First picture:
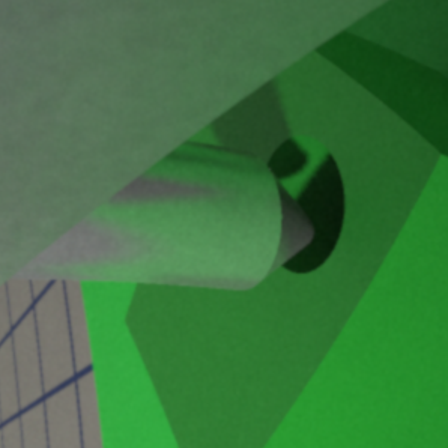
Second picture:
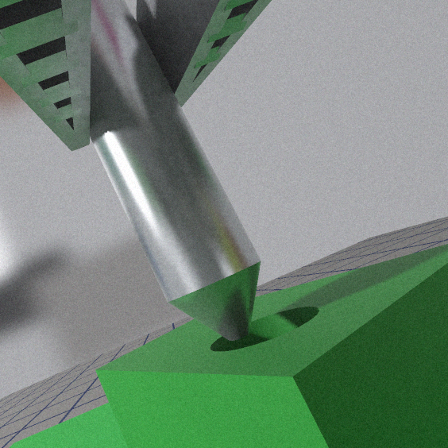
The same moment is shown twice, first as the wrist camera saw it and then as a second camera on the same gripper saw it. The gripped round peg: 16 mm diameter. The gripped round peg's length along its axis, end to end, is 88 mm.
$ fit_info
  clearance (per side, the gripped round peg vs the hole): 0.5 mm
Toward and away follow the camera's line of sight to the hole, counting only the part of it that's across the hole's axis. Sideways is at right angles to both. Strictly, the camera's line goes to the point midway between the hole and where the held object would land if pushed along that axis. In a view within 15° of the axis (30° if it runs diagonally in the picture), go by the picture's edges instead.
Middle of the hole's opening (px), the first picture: [298, 204]
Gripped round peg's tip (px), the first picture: [304, 230]
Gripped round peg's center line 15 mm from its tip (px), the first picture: [198, 214]
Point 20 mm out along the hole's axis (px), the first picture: [152, 181]
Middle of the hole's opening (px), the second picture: [260, 328]
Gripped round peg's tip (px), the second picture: [239, 336]
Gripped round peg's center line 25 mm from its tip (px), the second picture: [171, 199]
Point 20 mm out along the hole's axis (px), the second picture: [204, 216]
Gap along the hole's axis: 0.0001 m
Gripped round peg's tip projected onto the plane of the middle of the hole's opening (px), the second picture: [239, 337]
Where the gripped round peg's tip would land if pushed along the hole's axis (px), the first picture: [305, 231]
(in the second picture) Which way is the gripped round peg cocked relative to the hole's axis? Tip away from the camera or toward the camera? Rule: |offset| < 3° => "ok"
ok
